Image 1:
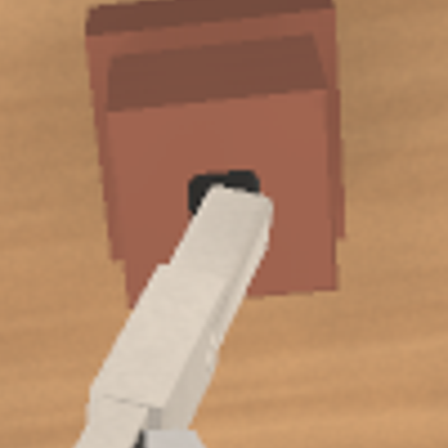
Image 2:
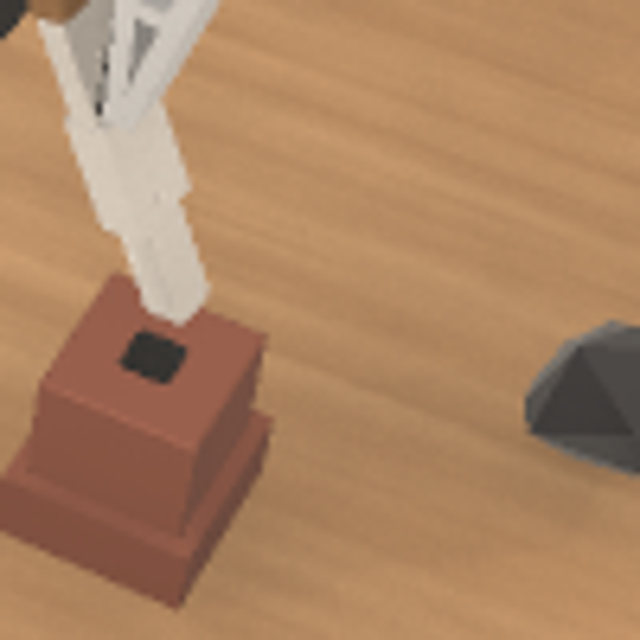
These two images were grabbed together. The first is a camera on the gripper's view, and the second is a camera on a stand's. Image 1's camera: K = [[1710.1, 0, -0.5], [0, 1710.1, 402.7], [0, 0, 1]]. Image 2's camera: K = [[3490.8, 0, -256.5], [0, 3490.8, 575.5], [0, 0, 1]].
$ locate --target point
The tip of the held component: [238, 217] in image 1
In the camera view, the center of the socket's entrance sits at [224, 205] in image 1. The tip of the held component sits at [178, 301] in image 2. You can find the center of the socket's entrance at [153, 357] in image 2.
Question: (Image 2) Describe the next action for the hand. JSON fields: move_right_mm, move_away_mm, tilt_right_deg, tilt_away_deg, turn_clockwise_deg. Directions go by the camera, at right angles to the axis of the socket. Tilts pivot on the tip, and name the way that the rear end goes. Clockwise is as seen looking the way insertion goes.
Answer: {"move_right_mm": -1.5, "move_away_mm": -1.6, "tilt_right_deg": 19, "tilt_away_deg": 1, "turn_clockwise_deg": -12}

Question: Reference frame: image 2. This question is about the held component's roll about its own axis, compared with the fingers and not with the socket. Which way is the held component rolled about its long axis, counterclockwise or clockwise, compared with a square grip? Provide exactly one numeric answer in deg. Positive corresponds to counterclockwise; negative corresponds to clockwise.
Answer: -3
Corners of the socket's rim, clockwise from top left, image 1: [185, 175], [258, 168], [263, 234], [192, 241]
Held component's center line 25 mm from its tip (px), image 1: [142, 407]
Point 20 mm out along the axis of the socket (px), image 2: [175, 227]
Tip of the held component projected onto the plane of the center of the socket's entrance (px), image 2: [170, 348]
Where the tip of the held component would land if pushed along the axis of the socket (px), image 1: [234, 182]
